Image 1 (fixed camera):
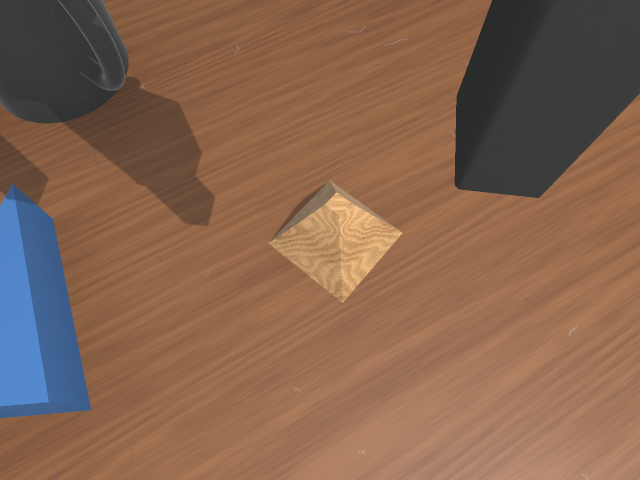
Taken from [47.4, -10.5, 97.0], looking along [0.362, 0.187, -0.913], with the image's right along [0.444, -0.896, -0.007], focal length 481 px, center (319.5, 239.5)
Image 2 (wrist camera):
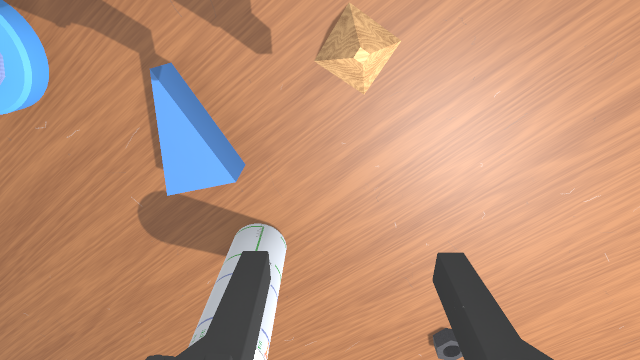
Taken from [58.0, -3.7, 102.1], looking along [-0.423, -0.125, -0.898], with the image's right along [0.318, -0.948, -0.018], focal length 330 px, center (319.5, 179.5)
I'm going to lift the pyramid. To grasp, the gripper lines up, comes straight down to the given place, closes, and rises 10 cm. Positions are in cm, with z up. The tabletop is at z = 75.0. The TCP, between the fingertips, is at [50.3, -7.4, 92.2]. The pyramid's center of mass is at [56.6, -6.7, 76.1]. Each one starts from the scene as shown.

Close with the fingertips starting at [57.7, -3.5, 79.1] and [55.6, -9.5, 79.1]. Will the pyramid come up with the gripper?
No.

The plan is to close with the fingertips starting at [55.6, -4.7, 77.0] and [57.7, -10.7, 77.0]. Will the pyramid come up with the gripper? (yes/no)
no

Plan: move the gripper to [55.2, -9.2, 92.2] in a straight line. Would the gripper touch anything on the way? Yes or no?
No

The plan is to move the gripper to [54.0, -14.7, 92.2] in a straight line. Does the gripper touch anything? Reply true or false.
false

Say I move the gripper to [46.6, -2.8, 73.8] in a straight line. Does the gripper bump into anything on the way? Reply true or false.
true

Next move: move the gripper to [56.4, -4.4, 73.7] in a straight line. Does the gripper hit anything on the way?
Yes
